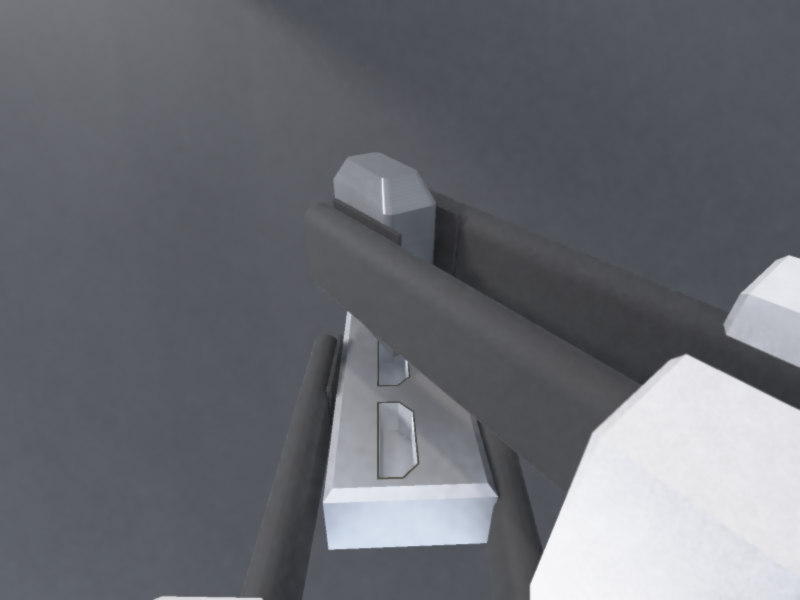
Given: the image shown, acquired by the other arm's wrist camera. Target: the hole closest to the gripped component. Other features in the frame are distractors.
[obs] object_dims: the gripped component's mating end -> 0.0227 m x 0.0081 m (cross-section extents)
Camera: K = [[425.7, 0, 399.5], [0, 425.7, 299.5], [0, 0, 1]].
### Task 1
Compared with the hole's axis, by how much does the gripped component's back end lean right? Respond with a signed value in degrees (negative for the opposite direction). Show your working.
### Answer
Leading end at x=385, y=331
30 mm back along its center line: x=382, y=236
If it were straight, that would be at x=383, y=232
The difference has a component of 1.0 px left
At about 3.95 px/mm, that's 1.0 / 3.95 = 0.3 mm
Its back end leans asin(0.3 / 30) = 1° that way, so its leading end points right
Answer: -1
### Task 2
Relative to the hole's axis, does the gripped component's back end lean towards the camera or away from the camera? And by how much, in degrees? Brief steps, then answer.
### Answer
Leading end at x=385, y=331
30 mm back along its center line: x=382, y=236
If it were straight, that would be at x=383, y=232
The difference has a component of 3.9 px towards the camera
At about 1.36 px/mm, that's 3.9 / 1.36 = 2.9 mm
Its back end leans asin(2.9 / 30) = 6° that way, so its leading end points away from the camera
Answer: Towards, 6 deg
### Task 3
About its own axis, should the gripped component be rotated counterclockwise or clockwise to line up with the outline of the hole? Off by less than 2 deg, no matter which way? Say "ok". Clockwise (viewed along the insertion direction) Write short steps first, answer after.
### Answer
Across its leading end, its midline runs from x=372, y=335 to x=397, y=326
Matched to the hole, that would run from x=371, y=331 to x=398, y=330
So it's rolled about 29° counterclockwise
Answer: Clockwise
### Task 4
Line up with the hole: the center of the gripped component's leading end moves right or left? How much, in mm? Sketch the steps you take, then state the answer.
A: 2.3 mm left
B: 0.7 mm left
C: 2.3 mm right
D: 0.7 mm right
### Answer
Leading end at x=385, y=331, hole at x=393, y=359
Gap along the axis ≈ 10.5 mm
Pushed straight in, it lands at x=385, y=360
Its miss has a component of 7.5 px left
Scale that way ≈ 3.31 px/mm
Offset = 7.5 / 3.31 = 2.3 mm
Answer: C
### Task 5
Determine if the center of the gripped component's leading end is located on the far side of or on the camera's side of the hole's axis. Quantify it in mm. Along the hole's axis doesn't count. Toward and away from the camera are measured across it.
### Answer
Camera's side, 0.2 mm
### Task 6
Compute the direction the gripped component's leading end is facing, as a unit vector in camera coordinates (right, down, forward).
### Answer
[0.00, 0.83, 0.56]
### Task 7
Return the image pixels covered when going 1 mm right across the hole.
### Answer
3.3
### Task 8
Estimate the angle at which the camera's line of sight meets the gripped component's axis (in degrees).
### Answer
52 deg
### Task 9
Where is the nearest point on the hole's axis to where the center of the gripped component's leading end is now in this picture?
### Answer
x=392, y=330
